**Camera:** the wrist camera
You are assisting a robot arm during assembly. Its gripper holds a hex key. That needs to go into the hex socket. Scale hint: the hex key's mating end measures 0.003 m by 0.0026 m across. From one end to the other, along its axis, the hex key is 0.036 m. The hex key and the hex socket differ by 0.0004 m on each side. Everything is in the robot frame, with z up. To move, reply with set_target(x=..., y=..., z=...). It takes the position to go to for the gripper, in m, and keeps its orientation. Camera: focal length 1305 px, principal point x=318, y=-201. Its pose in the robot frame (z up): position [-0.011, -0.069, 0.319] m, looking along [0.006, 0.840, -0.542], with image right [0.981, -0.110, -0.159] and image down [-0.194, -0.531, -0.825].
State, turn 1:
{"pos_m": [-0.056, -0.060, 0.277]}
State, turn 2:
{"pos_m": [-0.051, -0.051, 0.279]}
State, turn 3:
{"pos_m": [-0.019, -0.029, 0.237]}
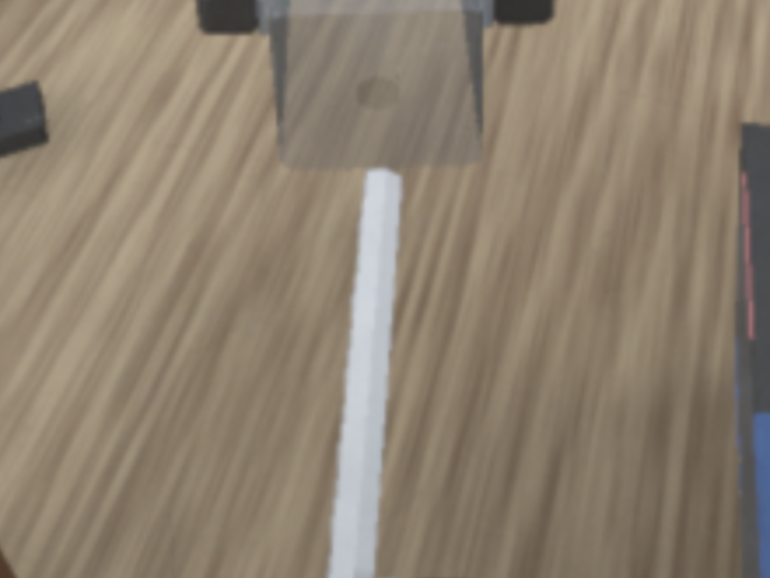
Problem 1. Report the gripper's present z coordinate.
0.237
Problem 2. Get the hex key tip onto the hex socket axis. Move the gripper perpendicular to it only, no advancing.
set_target(x=-0.019, y=-0.029, z=0.238)
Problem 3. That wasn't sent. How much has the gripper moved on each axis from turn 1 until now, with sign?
[0.037, 0.031, -0.040]
